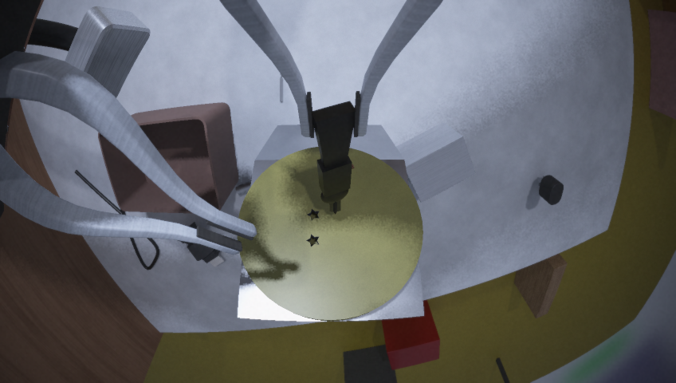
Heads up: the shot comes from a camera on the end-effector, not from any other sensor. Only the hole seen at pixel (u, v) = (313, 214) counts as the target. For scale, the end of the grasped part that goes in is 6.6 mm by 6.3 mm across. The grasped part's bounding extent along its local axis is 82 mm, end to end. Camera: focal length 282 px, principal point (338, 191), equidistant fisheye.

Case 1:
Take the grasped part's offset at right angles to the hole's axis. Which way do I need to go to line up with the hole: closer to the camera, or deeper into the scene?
Deeper into the scene.

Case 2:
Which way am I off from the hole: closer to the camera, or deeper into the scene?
Closer to the camera.

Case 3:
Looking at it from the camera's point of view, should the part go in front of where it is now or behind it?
behind

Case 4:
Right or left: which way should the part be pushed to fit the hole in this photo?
It should be pushed to the left.

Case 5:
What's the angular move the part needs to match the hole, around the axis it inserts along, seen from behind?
21 degrees clockwise

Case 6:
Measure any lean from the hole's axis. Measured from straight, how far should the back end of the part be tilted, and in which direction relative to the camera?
2°, toward the camera

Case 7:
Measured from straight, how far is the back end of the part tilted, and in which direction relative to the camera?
2°, away from the camera
